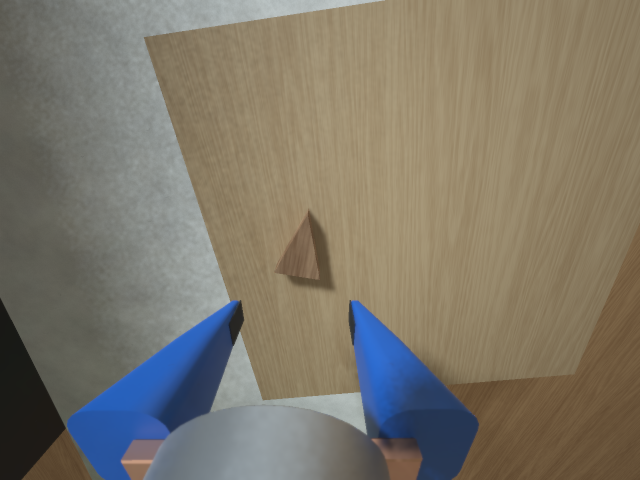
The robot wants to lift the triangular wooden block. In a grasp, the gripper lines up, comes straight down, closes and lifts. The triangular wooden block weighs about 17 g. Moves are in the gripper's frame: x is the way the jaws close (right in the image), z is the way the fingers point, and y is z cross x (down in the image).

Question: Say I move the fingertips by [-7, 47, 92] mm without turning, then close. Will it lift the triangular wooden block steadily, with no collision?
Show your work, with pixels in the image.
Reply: Open fingertips: [268, 286] and [329, 286]
Their height above the table: 14 mm
Way in: clear.
Between the pads: nothing. They close 5 mm to the side of it.
Answer: No
